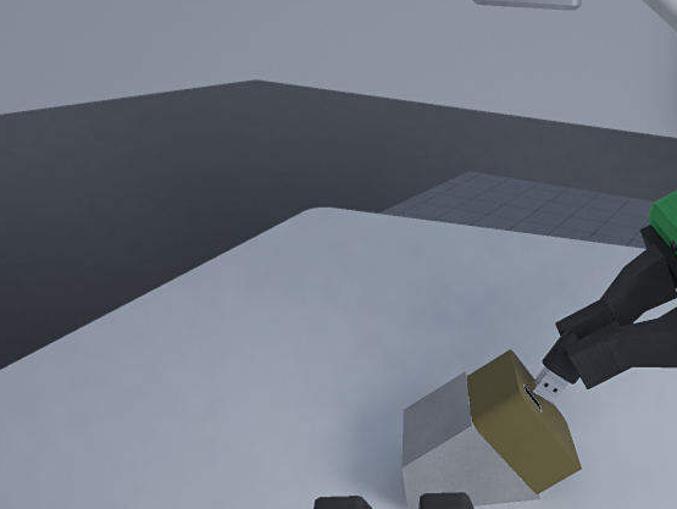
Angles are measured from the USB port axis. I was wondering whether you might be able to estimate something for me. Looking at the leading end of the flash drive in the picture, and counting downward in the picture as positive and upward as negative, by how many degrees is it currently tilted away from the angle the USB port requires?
+21°

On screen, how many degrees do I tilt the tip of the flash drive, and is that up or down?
21°, up

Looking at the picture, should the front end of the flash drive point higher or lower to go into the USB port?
higher

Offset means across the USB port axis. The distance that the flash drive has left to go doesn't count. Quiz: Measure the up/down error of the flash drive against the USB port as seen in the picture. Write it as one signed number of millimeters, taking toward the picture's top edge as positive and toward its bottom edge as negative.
-0.8 mm

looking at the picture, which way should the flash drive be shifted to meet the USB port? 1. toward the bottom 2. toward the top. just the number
2
